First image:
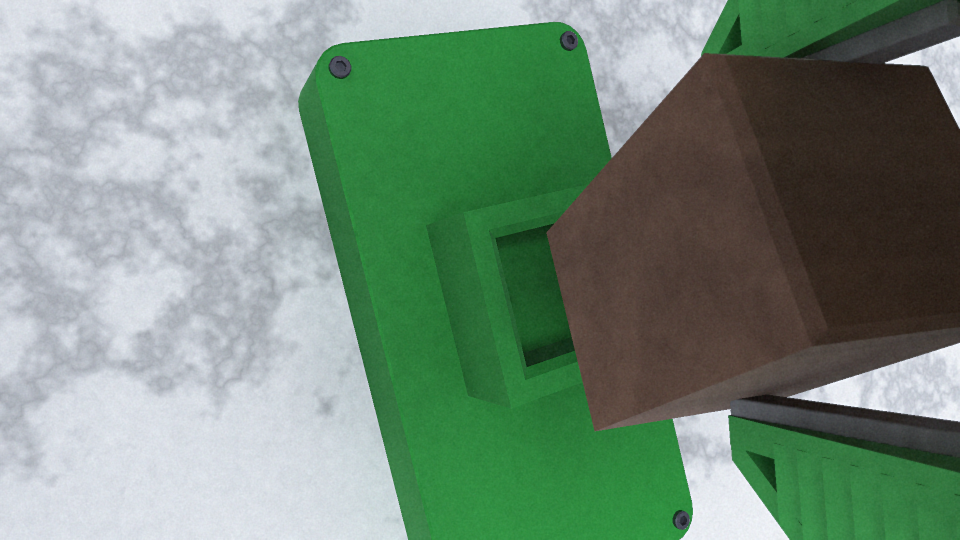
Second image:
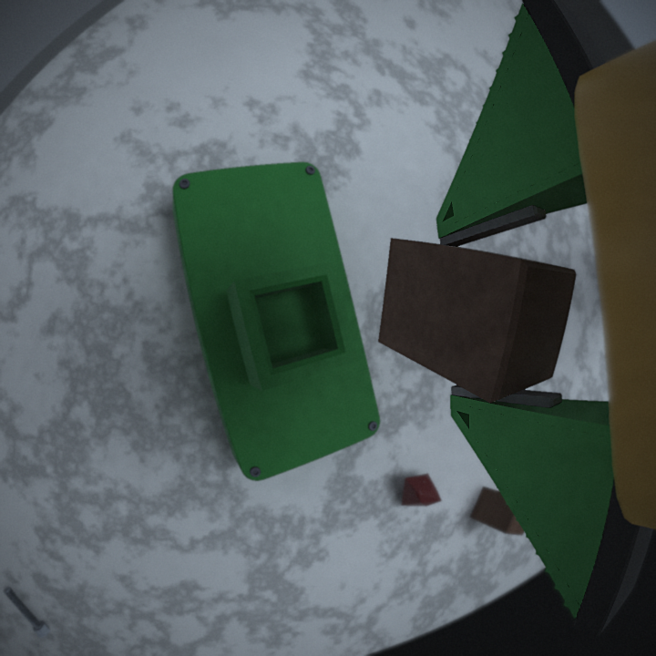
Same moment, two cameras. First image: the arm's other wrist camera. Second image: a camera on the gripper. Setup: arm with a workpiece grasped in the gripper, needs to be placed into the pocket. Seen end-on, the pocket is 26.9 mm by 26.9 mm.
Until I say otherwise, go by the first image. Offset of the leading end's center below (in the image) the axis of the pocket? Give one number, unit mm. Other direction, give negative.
6
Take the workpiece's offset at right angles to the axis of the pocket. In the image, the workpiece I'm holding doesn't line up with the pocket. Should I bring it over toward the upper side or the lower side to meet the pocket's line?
upper
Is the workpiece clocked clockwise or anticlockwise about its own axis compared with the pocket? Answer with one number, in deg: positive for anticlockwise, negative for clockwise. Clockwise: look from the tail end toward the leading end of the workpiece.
-11
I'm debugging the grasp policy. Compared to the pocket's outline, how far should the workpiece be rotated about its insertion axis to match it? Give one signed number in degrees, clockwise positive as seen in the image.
-11°
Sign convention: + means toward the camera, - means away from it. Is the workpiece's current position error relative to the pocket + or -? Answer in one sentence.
The error is +.
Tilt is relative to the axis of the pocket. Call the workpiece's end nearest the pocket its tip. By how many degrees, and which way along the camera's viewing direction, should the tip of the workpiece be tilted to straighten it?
5° toward the camera
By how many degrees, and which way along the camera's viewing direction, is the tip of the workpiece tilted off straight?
5° away from the camera
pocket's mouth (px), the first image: [571, 286]
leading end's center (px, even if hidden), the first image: [653, 320]
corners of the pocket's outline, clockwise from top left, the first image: [499, 237], [608, 210], [637, 331], [531, 368]
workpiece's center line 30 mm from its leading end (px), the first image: [821, 217]
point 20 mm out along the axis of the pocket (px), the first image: [630, 282]
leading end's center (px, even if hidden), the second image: [420, 290]
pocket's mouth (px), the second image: [299, 323]
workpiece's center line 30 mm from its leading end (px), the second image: [515, 321]
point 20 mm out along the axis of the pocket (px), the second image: [321, 319]
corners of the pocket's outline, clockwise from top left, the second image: [255, 294], [323, 280], [340, 349], [274, 369]
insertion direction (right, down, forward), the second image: [-0.41, 0.06, 0.91]
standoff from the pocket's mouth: 48 mm
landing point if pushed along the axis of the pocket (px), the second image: [341, 307]
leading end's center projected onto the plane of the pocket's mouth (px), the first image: [497, 317]
